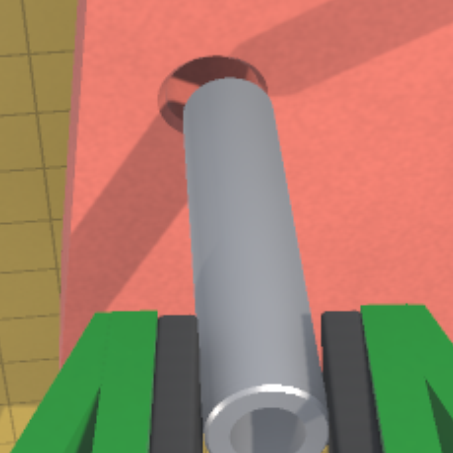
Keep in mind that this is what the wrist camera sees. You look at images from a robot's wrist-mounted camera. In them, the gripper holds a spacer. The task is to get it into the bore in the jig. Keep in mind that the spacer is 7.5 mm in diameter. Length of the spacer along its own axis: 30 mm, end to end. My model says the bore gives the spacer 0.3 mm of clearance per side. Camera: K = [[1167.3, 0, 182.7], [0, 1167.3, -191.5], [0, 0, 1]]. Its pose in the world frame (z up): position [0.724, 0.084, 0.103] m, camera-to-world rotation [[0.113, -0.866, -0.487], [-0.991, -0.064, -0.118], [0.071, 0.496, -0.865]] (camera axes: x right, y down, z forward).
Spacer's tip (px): (228, 116)
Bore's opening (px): (212, 97)
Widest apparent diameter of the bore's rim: 95 px
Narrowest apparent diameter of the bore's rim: 70 px
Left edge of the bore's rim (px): (165, 104)
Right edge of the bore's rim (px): (259, 91)
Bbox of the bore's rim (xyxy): [165, 61, 260, 132]
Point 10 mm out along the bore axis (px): (224, 189)
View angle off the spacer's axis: 37 degrees
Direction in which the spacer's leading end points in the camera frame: [-0.04, -0.38, 0.92]
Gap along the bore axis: 3.7 mm
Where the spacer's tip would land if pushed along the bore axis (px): (223, 84)
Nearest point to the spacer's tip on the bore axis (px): (217, 129)

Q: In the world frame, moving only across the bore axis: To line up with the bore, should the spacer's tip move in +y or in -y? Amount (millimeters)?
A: +y, 0.7 mm

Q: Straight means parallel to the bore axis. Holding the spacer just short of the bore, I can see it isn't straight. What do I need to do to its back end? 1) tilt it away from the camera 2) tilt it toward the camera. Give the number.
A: 1

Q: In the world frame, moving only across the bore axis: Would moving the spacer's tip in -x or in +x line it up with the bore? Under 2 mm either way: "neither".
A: neither

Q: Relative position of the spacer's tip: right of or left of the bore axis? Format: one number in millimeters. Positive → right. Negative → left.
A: 1.1

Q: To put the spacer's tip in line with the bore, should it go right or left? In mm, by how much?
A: Left, 1.1 mm

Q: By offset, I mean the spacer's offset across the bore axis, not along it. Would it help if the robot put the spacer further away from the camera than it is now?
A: Yes

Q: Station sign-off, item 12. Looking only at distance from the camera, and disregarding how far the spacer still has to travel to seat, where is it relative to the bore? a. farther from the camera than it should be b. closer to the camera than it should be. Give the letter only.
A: b

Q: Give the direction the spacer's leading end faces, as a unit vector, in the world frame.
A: [-0.13, -0.04, -0.99]

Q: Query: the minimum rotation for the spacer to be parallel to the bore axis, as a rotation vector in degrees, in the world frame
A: [2, -7, 0]
